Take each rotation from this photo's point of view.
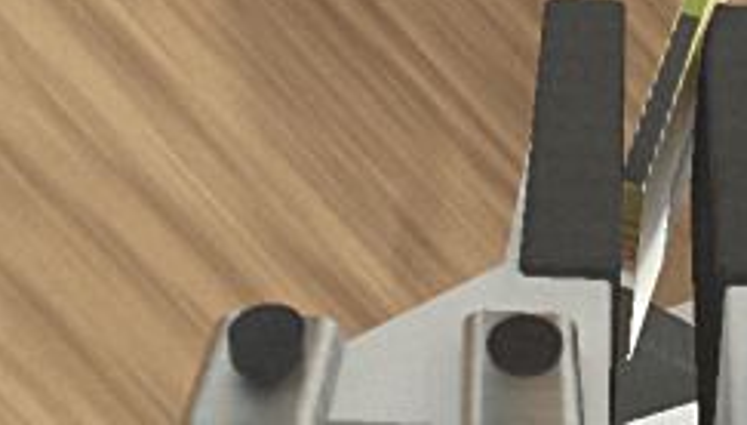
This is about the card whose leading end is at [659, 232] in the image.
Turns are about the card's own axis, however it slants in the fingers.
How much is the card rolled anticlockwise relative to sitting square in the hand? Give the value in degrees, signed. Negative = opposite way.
-17
